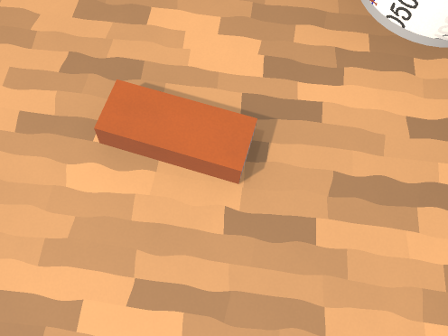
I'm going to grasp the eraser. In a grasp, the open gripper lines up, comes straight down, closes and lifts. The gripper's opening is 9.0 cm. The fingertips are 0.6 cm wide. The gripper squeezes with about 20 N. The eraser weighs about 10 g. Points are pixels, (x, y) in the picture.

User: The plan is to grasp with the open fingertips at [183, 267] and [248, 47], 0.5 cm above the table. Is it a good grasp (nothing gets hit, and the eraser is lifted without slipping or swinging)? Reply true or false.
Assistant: true
